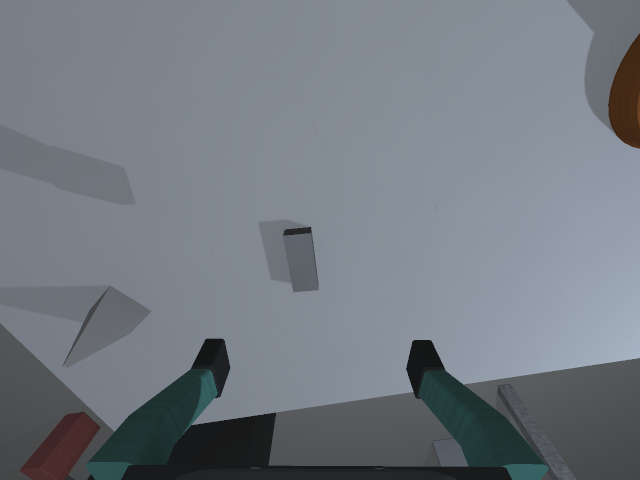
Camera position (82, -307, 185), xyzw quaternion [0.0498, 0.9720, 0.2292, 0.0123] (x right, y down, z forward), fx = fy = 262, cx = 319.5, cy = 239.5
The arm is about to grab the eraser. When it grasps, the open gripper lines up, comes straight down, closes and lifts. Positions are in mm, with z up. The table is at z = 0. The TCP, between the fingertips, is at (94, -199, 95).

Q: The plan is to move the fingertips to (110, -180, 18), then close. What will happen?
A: The fingers miss it, and close on air.
